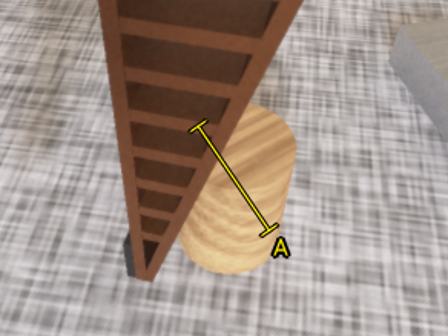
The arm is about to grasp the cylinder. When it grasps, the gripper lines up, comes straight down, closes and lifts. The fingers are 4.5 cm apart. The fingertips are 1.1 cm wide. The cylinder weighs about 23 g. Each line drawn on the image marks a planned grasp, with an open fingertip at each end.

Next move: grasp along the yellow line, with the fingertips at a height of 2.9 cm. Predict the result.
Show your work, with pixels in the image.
Open fingertips: (198, 126) and (269, 230)
Way in: clear.
The fingers overlap it by 1.4 cm from their tips.
Width at the pads: 3.3 cm
Once gripped, the pads press on it head-on.
Weight: about 23 g
Center of mass: (231, 190), 0.1 cm horizontally from the middle of where it's gripped
The pads can hold that.
Answer: It's held firmly, and lifts cleanly.
